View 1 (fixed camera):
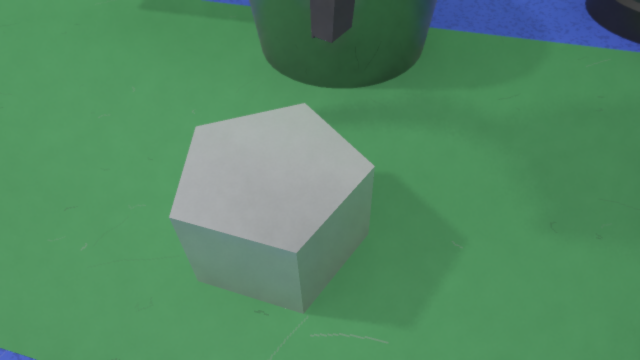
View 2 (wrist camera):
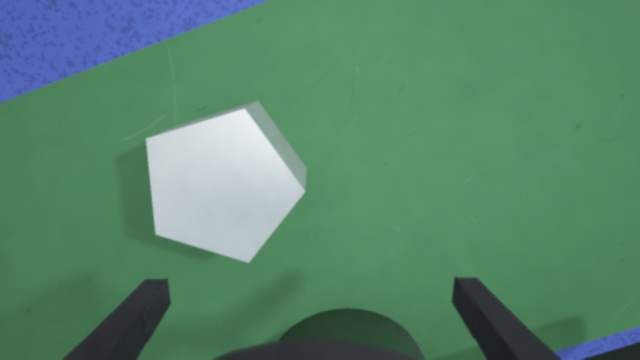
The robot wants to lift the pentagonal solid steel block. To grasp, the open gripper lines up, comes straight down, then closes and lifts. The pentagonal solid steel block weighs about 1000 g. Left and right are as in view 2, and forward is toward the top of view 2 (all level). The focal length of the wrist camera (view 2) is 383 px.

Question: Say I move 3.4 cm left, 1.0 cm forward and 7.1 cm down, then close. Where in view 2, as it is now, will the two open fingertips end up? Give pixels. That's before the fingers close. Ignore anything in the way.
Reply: [150, 195] and [340, 195]

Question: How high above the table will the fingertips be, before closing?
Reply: 1.4 cm

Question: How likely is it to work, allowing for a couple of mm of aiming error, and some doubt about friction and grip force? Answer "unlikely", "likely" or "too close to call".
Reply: too close to call
